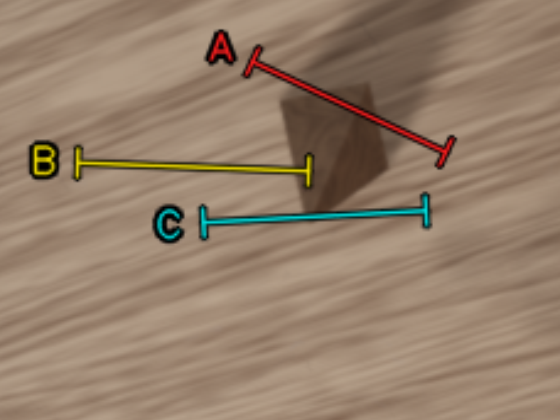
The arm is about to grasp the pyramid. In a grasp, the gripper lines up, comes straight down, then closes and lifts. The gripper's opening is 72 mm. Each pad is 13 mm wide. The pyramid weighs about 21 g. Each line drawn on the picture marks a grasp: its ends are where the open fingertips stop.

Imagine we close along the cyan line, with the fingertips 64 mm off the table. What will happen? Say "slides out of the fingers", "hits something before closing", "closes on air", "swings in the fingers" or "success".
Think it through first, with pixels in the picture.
Open fingertips: (203, 222) and (425, 210)
Way in: clear.
The fingers overlap it by 20 mm from their tips.
Width at the pads: 9 mm
Once gripped, the pads press on it about 10° from head-on.
Weight: about 21 g
Center of mass: (329, 154), 2 mm horizontally from the middle of where it's gripped
The pads can hold that.
Answer: success
